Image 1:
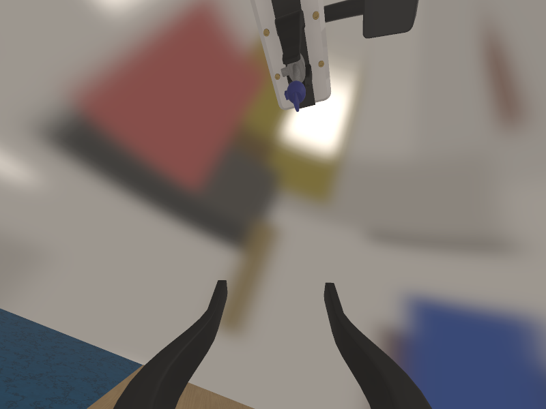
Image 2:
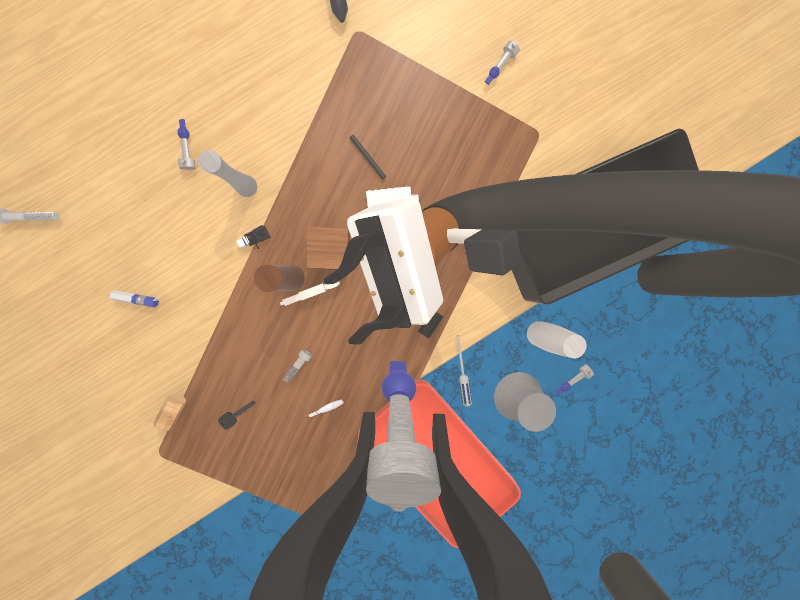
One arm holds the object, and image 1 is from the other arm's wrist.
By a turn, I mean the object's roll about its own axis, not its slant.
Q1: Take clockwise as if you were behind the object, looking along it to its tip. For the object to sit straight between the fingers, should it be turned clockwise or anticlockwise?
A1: anticlockwise
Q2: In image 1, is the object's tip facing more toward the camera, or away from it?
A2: toward
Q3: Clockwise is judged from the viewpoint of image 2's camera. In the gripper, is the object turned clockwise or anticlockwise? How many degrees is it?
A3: clockwise, 6.0 degrees
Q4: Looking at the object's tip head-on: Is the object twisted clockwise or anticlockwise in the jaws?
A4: anticlockwise
